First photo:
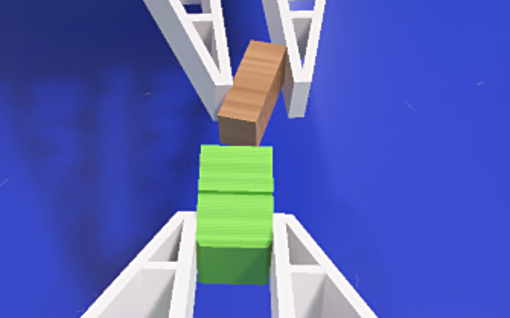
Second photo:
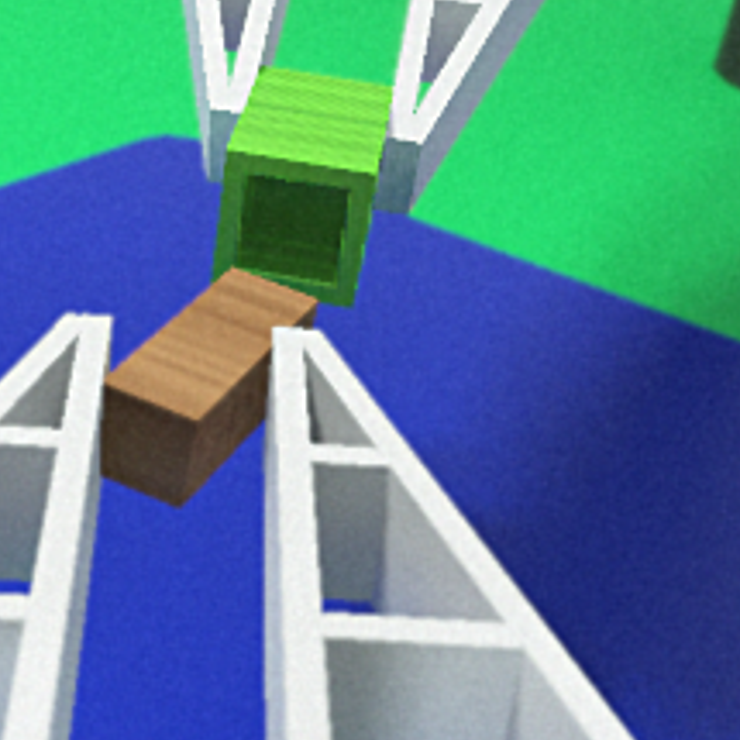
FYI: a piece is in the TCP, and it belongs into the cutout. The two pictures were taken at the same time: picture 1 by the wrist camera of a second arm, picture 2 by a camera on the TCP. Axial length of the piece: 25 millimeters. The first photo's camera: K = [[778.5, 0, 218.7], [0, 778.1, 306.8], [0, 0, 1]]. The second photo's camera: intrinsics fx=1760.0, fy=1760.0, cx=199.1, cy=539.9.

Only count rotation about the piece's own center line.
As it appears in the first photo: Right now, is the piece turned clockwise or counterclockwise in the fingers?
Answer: counterclockwise
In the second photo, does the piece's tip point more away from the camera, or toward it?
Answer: away
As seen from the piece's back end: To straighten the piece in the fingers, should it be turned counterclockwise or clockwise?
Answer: counterclockwise
